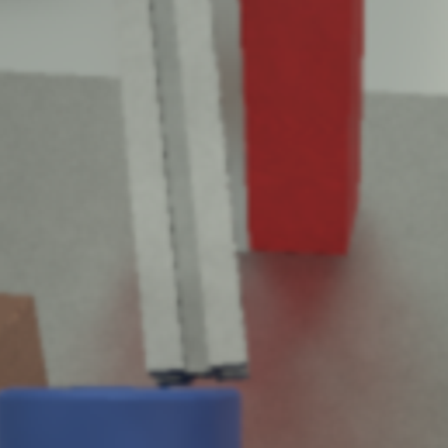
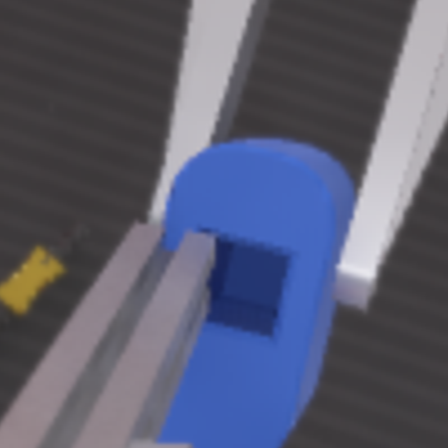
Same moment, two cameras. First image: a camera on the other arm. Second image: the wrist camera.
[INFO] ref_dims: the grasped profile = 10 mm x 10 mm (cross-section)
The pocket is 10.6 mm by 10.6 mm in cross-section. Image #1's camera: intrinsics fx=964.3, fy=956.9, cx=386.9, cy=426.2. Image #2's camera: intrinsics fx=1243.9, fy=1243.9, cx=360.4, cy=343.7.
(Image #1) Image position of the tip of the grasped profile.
(201, 375)

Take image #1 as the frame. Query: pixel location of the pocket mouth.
(123, 388)

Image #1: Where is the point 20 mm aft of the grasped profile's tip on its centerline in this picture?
(184, 198)

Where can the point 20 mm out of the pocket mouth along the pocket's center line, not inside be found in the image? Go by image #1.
(123, 202)

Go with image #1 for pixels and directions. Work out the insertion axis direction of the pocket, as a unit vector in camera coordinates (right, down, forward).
[-0.01, 1.00, 0.05]

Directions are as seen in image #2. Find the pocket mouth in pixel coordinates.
(238, 288)

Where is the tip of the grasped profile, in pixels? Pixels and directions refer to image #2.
(172, 267)

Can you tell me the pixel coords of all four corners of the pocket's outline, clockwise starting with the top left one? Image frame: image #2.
(206, 236), (289, 257), (270, 339), (188, 318)

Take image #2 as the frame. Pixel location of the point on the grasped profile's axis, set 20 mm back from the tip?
(141, 326)

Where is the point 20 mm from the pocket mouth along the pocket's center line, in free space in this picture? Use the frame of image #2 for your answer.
(202, 315)

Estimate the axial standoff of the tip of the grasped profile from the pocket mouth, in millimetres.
1.5

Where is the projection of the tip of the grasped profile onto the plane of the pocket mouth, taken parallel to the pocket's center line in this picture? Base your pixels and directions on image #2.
(175, 266)

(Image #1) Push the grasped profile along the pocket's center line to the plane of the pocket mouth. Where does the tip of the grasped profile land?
(201, 389)

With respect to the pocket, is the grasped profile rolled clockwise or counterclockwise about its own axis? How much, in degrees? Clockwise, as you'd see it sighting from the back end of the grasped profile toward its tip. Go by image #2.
3° counterclockwise

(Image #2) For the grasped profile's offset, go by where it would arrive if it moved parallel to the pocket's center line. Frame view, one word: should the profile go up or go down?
down

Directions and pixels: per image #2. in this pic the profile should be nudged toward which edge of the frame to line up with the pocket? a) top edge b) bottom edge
b

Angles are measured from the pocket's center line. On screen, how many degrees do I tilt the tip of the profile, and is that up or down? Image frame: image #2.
11°, down

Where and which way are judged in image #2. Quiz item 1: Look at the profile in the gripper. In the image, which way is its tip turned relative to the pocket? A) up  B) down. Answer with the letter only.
A

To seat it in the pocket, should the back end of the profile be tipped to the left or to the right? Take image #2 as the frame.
left

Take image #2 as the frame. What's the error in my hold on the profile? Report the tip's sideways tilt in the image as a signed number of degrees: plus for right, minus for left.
-4°

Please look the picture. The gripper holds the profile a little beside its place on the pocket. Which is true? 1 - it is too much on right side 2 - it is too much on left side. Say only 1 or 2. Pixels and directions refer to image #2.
2

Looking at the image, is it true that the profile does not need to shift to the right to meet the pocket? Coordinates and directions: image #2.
No

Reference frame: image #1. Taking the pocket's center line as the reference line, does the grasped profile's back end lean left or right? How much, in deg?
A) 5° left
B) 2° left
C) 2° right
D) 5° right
A

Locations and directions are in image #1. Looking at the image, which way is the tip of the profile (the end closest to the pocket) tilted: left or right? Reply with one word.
right
